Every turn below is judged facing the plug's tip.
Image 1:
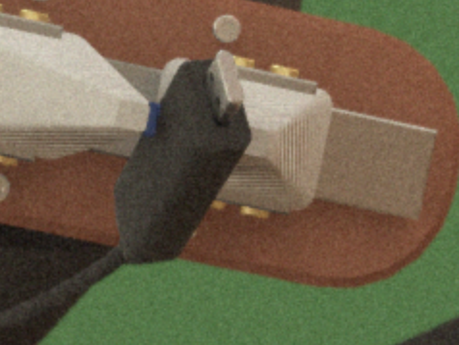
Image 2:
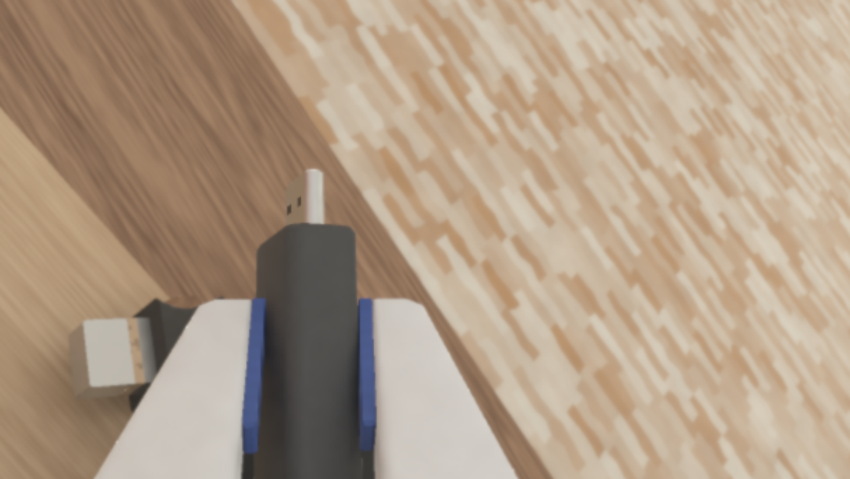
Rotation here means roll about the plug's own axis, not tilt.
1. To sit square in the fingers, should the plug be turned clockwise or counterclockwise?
Clockwise
